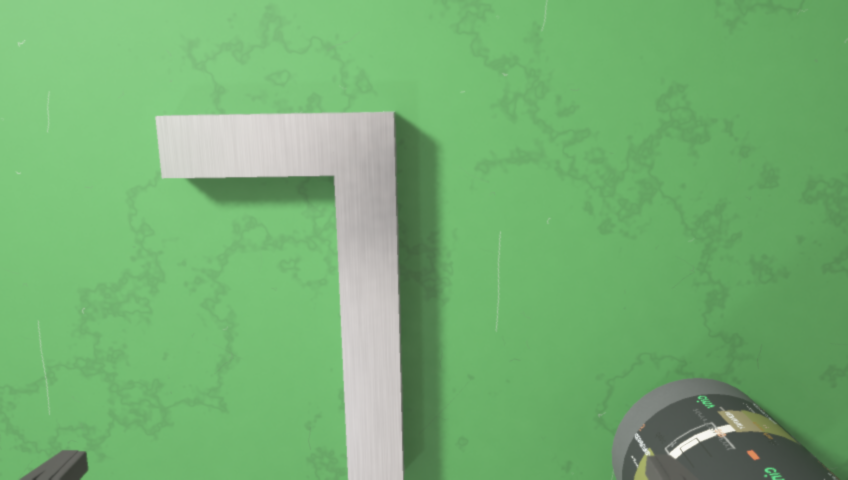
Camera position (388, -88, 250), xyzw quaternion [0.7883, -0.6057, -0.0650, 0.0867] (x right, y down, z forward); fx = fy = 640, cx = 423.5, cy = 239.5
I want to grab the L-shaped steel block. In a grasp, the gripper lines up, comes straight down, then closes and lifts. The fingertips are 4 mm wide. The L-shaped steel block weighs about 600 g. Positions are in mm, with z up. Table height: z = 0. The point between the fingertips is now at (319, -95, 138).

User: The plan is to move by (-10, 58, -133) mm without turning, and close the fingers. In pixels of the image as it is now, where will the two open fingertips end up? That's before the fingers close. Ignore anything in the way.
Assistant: (109, 262) and (383, 264)

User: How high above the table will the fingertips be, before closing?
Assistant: 5 mm

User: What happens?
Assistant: A finger hits the L-shaped steel block on the way in.

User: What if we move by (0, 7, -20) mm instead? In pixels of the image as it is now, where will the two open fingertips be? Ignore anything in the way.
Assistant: (101, 403) and (584, 407)
